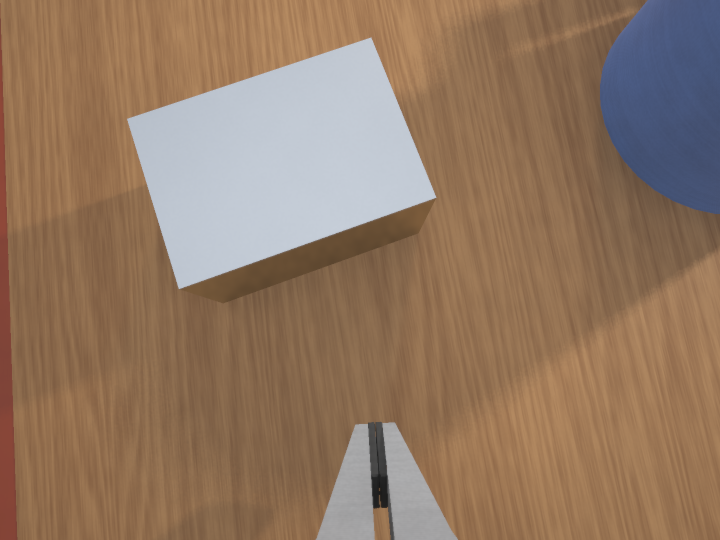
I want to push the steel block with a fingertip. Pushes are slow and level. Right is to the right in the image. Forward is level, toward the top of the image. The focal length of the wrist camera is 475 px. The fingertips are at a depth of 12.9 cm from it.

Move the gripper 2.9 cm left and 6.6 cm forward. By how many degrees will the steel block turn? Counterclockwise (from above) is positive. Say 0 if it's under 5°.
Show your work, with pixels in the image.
The push goes from (375, 437) to (276, 204).
In the image, it goes mostly up.
The center of mass is at (290, 182).
The push's line passes left of the center of mass.
Pushing up, left of the center of mass, turns it clockwise.
Answer: -19

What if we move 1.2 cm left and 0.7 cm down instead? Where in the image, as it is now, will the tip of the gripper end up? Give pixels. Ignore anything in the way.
(332, 432)

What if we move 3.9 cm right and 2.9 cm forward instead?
(513, 330)
